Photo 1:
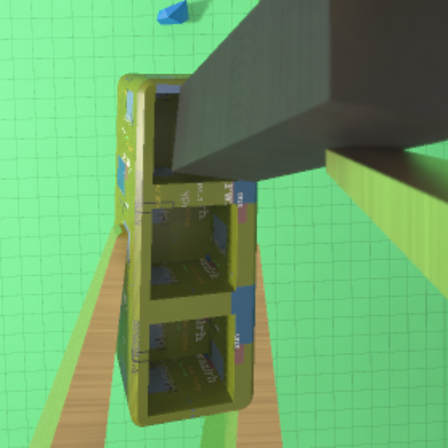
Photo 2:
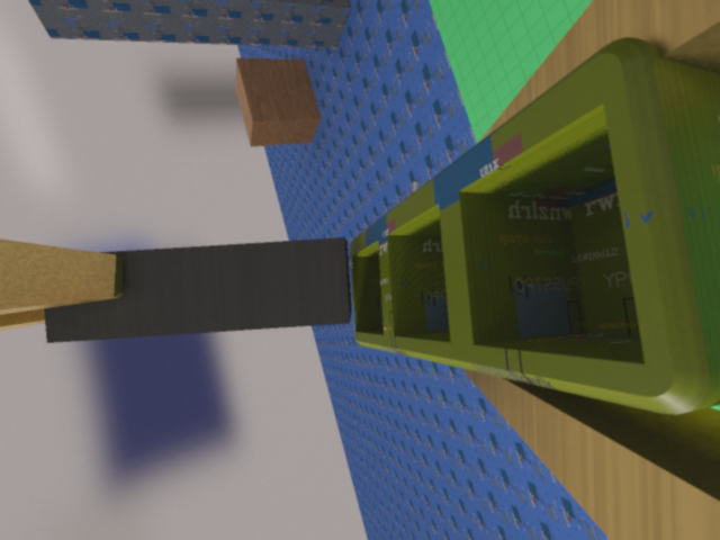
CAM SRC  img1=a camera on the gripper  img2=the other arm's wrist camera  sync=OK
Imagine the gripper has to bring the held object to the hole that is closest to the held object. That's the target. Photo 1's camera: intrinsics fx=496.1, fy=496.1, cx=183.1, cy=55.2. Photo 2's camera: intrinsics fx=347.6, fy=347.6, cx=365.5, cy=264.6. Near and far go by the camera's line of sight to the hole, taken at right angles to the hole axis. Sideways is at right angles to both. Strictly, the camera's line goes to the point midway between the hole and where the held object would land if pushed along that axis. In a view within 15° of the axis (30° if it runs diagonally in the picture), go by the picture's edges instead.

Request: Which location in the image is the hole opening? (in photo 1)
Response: (197, 138)
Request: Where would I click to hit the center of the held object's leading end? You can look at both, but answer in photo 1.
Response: (216, 134)
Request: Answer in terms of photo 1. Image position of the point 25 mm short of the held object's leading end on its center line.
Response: (239, 121)
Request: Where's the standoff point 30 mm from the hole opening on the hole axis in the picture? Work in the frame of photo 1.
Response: (223, 152)
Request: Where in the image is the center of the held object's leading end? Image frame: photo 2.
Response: (348, 277)
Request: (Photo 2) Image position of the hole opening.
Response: (365, 290)
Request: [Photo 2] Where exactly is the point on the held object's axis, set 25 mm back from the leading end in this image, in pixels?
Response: (289, 281)
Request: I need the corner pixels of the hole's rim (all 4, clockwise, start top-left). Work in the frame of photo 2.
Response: (351, 256), (378, 240), (383, 335), (355, 332)
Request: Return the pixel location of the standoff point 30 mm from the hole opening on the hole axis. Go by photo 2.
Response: (293, 292)
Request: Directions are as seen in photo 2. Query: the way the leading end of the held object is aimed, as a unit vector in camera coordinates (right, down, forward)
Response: [1.00, -0.06, 0.01]
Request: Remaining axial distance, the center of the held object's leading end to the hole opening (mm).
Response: 6.6 mm
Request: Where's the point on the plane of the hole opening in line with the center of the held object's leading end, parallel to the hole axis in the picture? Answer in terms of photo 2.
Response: (363, 277)
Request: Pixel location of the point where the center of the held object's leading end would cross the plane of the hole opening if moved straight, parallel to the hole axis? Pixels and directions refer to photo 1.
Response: (211, 131)
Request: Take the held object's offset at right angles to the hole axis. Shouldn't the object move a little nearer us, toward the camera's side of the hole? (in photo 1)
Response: Yes
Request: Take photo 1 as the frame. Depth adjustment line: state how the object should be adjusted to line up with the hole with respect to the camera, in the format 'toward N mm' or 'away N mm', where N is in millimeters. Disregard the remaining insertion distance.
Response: toward 4.0 mm
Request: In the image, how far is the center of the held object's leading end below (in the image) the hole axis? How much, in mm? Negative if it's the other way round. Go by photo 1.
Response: -4.8
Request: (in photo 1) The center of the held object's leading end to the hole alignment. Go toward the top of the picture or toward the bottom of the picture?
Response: Down
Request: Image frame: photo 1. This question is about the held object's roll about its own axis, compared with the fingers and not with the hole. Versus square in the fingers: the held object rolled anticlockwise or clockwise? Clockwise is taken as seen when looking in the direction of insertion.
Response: Clockwise
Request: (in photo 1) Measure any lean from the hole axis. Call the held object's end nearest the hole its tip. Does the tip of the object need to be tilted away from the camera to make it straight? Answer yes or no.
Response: no
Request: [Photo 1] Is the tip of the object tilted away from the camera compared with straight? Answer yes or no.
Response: yes
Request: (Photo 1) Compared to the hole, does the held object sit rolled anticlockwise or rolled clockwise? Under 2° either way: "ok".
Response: Clockwise
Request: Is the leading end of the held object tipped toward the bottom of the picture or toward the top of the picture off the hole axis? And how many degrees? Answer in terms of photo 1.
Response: 16° down
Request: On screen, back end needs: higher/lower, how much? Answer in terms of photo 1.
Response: Lower, 16°
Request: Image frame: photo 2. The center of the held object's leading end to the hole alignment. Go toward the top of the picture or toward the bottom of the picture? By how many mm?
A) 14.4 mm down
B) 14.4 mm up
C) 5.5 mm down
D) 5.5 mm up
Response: C
